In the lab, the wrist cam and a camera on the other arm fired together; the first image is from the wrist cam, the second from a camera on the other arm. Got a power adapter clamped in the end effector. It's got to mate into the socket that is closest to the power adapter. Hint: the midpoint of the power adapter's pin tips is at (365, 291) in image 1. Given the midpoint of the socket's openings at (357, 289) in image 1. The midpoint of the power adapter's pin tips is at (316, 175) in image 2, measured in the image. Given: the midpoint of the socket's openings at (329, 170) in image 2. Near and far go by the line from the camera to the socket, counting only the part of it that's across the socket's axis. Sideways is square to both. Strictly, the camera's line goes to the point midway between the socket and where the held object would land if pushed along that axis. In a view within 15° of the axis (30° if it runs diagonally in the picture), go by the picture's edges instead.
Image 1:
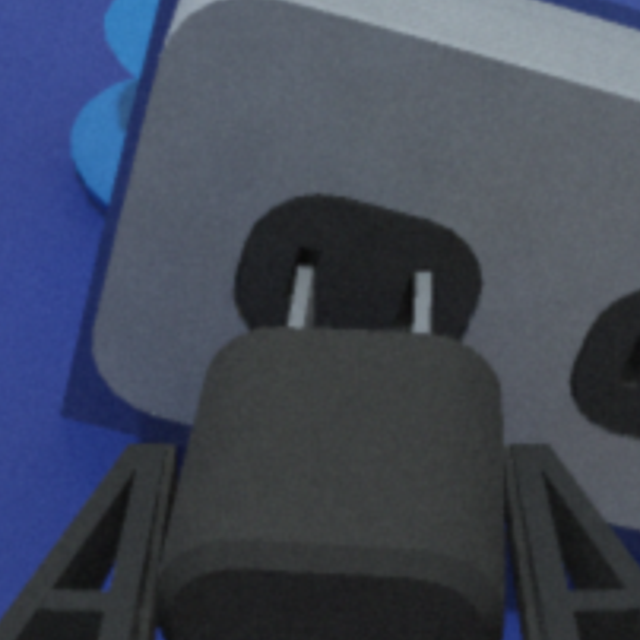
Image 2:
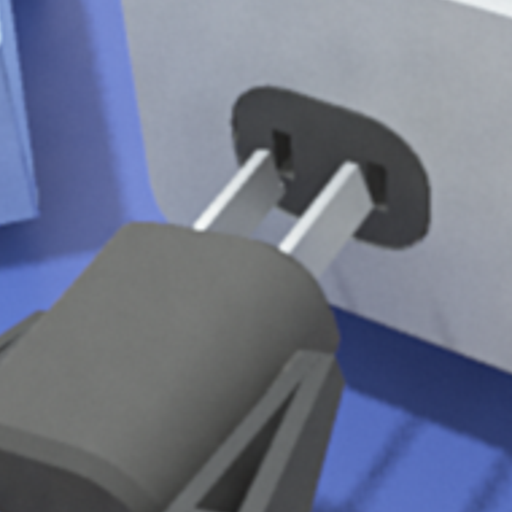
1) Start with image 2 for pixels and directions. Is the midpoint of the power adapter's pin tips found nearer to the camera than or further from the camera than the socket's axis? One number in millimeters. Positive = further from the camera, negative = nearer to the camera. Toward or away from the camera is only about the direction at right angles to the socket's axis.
-2.0

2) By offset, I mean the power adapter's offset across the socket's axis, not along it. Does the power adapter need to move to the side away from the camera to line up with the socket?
Yes

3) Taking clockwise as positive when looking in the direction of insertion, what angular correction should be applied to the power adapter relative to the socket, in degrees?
16°

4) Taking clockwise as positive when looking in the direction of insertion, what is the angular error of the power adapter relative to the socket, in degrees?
-16°

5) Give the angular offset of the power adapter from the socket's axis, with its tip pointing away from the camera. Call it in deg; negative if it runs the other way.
-4
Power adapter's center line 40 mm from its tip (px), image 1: (336, 551)
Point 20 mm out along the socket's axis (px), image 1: (354, 396)
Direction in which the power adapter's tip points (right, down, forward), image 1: [0.08, -0.53, 0.84]
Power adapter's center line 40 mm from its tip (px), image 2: (113, 430)
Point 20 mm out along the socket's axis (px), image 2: (242, 281)
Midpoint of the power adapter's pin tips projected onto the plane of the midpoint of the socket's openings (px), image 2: (330, 157)
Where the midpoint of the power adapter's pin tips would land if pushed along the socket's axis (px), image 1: (365, 275)

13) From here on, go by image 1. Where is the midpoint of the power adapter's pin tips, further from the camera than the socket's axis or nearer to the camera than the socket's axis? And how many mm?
Nearer, 1.9 mm
